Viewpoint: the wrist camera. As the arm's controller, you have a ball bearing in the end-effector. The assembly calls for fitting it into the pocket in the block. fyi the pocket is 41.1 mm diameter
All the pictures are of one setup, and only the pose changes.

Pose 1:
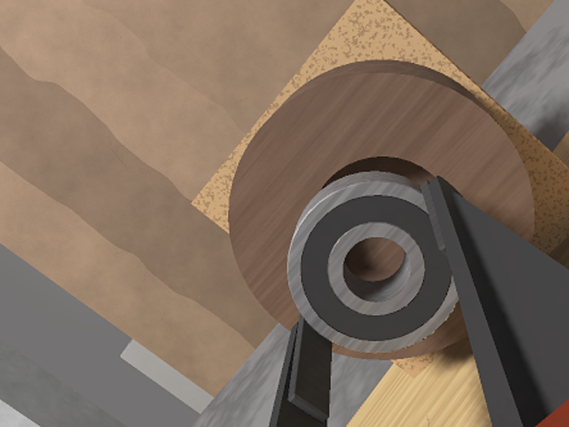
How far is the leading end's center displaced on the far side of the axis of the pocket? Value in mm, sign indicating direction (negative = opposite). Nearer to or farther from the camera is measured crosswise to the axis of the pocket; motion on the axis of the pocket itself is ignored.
-1.3
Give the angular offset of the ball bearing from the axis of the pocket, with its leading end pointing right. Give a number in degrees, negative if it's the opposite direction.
-4
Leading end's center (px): (373, 251)

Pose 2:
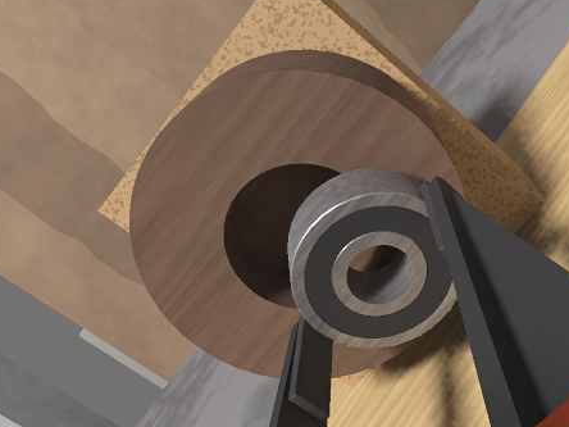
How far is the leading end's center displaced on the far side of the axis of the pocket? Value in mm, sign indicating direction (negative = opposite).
-1.4
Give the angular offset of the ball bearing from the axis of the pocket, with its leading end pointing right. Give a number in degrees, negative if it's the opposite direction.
-8
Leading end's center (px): (369, 244)

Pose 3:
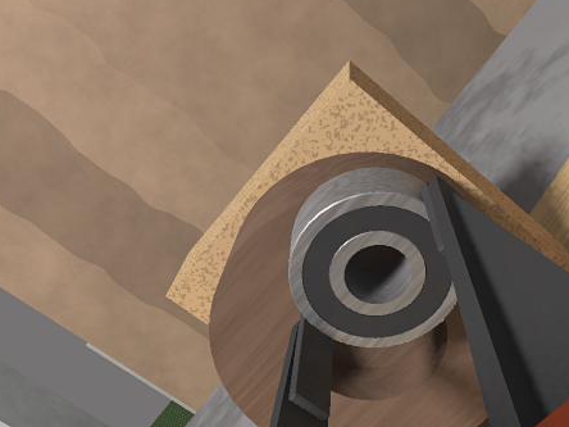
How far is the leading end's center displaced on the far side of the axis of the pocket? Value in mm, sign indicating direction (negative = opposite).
-29.7
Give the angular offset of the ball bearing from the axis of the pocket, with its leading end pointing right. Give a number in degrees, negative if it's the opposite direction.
-2
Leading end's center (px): (373, 244)

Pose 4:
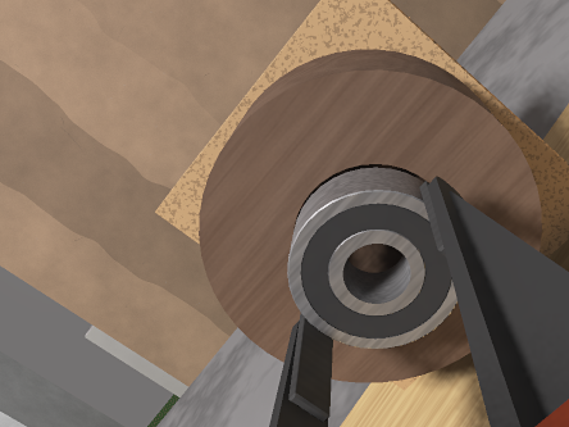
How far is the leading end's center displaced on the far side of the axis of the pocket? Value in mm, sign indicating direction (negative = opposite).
0.0
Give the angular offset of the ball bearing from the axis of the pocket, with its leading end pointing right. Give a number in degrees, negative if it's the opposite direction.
0
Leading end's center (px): (374, 245)
